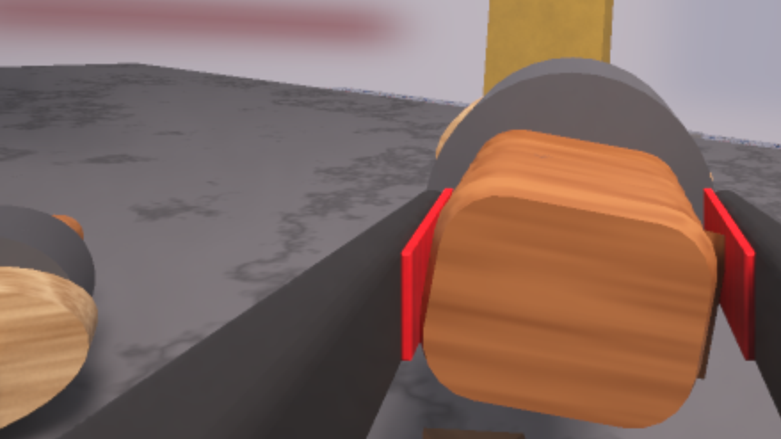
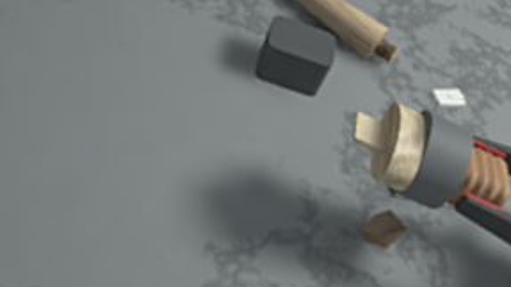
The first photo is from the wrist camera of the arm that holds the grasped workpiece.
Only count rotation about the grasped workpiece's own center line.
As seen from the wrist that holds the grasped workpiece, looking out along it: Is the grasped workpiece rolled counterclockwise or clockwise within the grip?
clockwise
